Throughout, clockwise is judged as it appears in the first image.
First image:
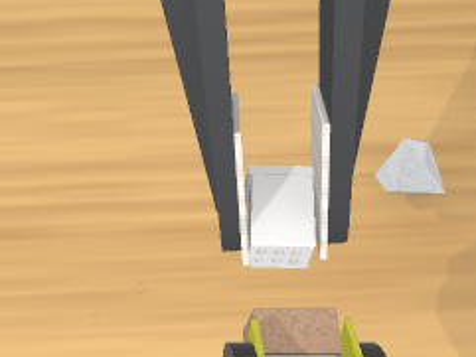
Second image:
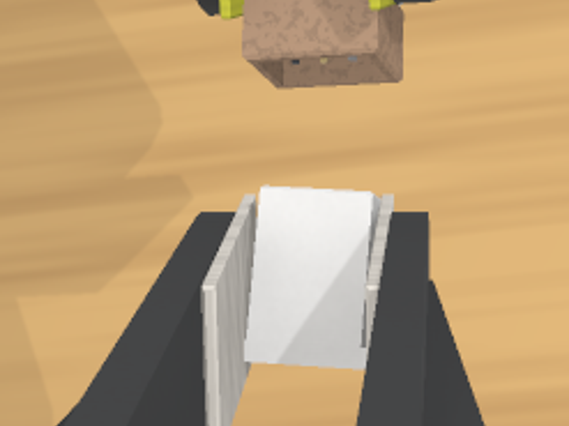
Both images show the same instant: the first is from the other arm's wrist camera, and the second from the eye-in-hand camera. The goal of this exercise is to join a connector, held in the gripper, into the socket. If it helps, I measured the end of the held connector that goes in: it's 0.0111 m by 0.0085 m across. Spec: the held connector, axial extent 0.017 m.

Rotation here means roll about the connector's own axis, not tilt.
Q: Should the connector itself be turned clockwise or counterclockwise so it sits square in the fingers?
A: counterclockwise
